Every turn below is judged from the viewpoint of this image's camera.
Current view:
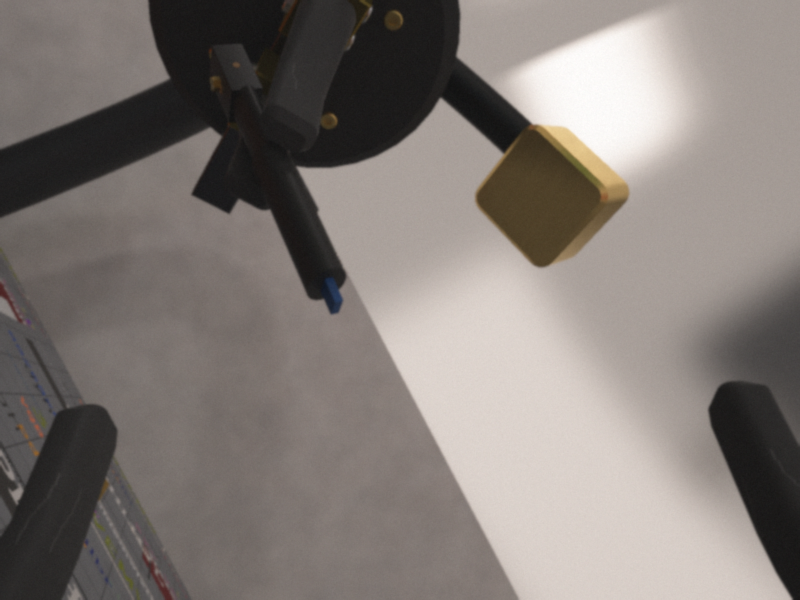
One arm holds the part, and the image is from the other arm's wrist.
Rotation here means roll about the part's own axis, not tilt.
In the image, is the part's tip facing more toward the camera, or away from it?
Toward
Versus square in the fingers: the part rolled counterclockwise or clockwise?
Counterclockwise
